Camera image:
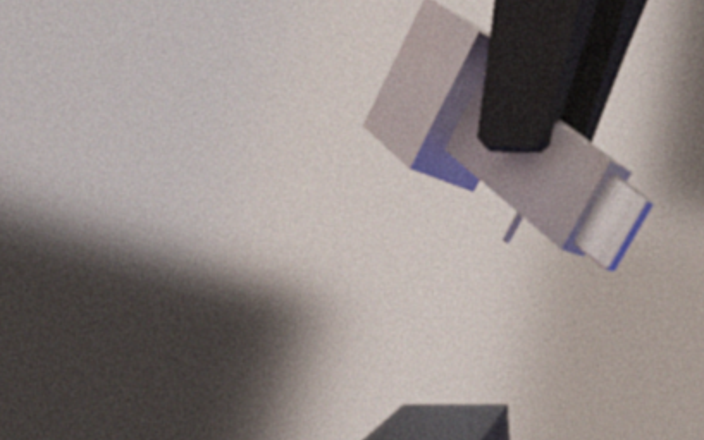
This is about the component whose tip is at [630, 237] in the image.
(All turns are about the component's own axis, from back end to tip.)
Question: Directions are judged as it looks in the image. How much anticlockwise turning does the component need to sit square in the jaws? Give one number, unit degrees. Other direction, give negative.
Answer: -13

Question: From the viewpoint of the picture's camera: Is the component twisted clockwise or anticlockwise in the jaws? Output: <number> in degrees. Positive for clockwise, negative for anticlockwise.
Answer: -13

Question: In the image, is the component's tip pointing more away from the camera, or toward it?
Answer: toward
